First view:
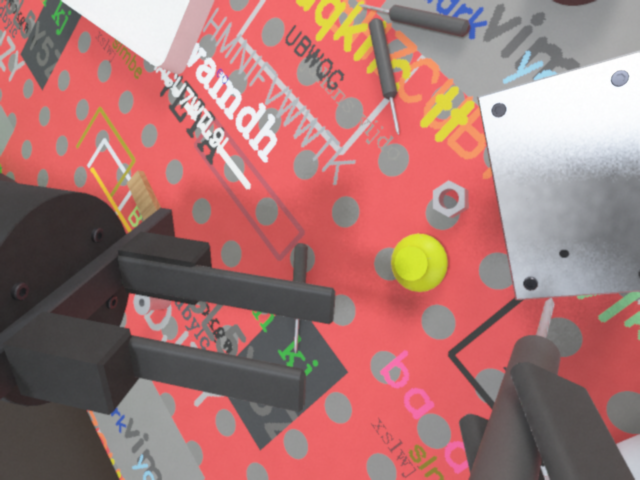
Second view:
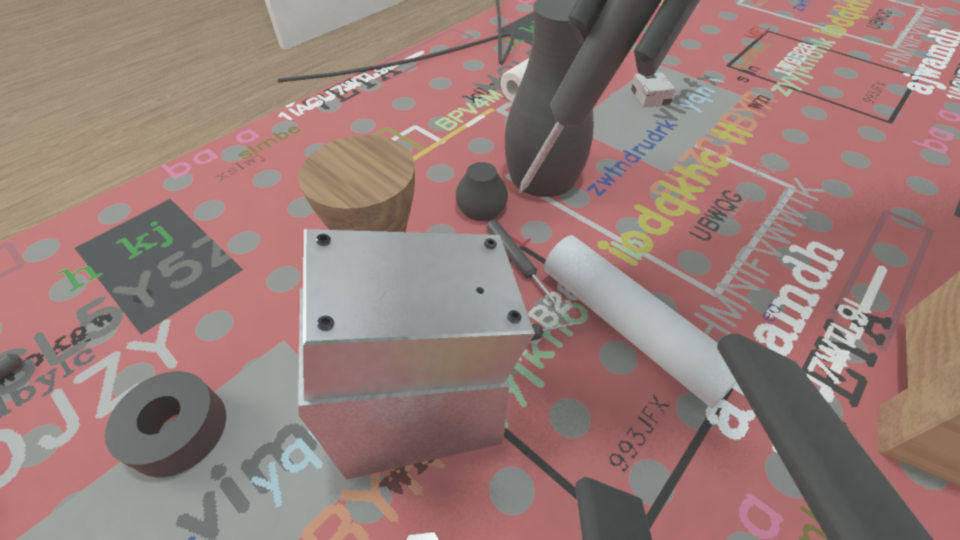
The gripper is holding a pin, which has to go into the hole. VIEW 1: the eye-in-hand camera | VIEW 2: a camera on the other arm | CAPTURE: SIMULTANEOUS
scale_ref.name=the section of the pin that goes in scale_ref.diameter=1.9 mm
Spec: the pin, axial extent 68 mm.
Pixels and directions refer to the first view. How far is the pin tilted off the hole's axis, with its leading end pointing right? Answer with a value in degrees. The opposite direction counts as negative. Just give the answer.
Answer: 2
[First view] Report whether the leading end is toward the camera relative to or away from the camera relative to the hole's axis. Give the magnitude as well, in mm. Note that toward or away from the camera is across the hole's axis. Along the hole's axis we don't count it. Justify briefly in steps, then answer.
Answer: The first view: leading end at (551,298), hole at (564,253)
The second view: leading end at (519,192), hole at (480,290)
Let g be the gap along the axis, d the offset away from the first view's camera, and s the offset to the right in the first view
s ≈ -1.5 mm
In the first view it looks 10.3 mm out along the axis: 0.27 g + 0.96 d + 0.02 s = 10.3
In the second view it looks 26.0 mm out along the axis: 0.68 g + 0.19 d + 0.71 s = 26.0
Solving: g = 39.9 mm, d = -0.5 mm
Answer: Toward, 0.5 mm
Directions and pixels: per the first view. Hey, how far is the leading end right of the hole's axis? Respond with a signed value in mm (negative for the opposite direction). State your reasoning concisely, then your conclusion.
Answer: Leading end at (551,298), hole at (564,253)
Gap along the axis ≈ 40.2 mm
Pushed straight in, it lands at (558,250)
Its miss has a component of 5.7 px left
Scale that way ≈ 3.75 px/mm
Offset = 5.7 / 3.75 = 1.5 mm
Answer: -1.5
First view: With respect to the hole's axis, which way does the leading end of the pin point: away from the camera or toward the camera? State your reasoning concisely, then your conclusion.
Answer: Leading end at (551,298)
50 mm back along its center line: (509,453)
If it were straight, that would be at (530,426)
The difference has a component of 34.4 px away from the camera
At about 6.04 px/mm, that's 34.4 / 6.04 = 5.7 mm
Its back end leans asin(5.7 / 50) = 7° that way, so its leading end points toward the camera
Answer: Toward
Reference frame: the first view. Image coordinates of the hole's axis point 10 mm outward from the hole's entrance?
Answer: (562,263)
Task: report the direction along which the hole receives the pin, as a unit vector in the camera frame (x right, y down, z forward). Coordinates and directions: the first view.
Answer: [0.46, -0.26, 0.85]
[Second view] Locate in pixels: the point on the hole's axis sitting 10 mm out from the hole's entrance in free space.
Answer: (489,269)
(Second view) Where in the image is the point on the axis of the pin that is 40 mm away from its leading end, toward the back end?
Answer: (612,37)
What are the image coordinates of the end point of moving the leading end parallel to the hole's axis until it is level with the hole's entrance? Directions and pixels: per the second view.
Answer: (477,293)
